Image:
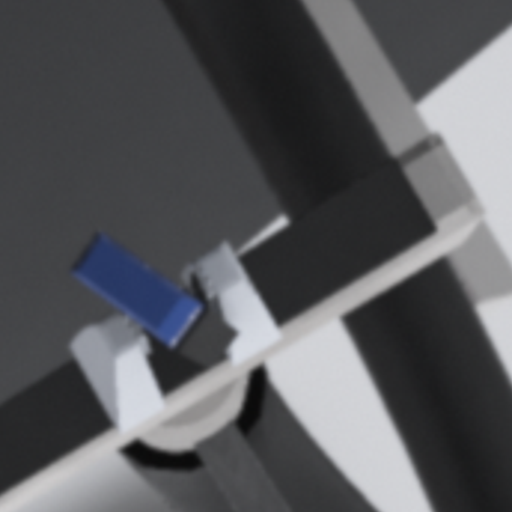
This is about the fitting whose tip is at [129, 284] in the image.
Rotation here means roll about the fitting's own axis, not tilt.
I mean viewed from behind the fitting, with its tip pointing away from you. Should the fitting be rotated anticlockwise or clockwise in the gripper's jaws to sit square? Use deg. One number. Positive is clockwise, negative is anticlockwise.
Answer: -22
